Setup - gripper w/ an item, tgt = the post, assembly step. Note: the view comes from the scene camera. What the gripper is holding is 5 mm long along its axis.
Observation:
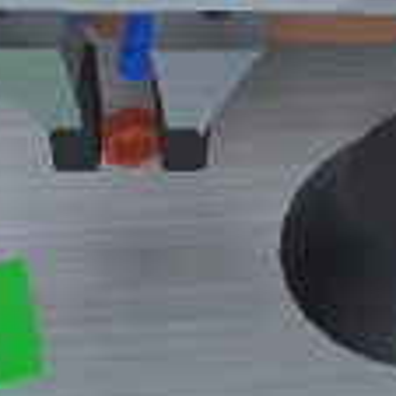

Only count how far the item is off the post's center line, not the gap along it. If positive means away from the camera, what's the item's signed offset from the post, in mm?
+2.4 mm
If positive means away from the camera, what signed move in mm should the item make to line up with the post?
-2.4 mm
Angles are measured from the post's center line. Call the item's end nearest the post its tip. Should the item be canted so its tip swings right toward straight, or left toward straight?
Right
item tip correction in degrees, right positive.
14.0
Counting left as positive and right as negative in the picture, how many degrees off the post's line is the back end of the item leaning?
-14.0°
